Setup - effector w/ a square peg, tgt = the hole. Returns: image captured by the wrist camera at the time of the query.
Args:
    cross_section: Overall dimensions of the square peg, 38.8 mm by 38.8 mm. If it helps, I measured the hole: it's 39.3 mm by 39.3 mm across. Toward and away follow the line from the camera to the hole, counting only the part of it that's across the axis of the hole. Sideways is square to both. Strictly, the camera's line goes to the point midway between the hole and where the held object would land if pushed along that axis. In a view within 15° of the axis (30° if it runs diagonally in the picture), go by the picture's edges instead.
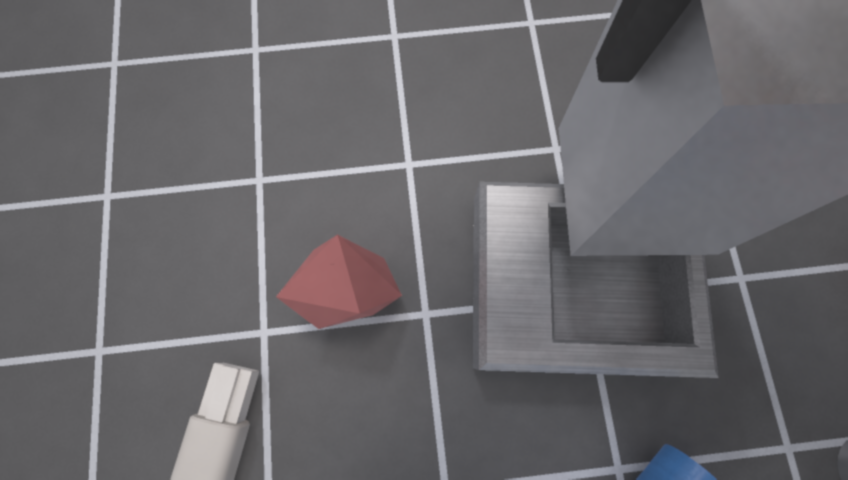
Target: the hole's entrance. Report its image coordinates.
[621, 272]
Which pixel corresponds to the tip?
[634, 188]
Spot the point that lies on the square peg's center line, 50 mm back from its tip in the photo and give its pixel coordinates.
[746, 75]
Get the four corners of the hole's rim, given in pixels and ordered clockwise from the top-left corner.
[551, 205], [682, 209], [696, 343], [555, 339]
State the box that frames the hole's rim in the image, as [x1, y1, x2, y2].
[551, 205, 696, 343]
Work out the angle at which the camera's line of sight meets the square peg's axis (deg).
32°
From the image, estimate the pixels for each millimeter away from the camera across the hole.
3.3
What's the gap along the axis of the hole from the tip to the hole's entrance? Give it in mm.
10.2 mm
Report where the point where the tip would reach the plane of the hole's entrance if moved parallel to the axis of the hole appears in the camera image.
[619, 200]
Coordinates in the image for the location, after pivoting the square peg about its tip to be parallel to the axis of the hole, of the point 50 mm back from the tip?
[759, 89]
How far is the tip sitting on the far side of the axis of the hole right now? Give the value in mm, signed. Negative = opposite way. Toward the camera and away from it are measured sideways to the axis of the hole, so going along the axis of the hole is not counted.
12.7
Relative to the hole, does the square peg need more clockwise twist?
Yes.
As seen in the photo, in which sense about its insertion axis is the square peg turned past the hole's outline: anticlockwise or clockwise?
anticlockwise
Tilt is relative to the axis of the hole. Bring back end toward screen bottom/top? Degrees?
Toward screen bottom, 4°
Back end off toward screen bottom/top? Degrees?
Toward screen top, 4°
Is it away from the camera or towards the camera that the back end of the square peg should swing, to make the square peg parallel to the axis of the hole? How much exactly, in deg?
0°
